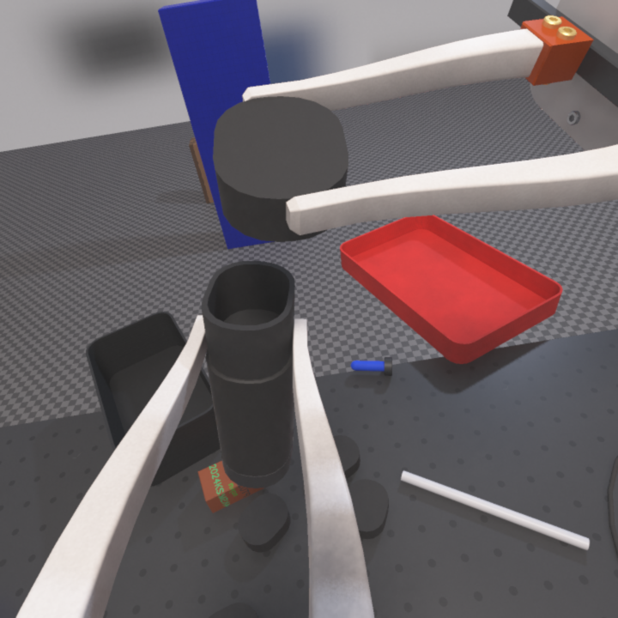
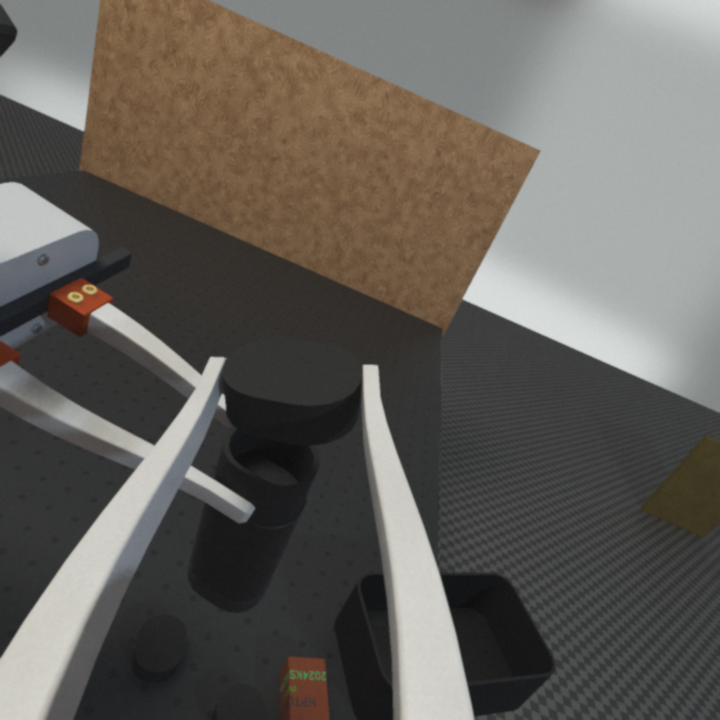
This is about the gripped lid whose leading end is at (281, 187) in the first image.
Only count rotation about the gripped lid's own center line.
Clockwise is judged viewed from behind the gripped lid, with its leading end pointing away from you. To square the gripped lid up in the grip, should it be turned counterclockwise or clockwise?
Counterclockwise
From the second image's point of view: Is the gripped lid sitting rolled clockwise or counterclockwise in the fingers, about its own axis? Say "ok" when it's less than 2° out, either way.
Clockwise
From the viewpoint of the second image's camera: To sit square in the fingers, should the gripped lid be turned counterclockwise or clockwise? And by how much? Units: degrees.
Counterclockwise, 13°
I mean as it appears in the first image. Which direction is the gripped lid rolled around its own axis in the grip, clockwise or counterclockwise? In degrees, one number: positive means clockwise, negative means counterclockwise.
13
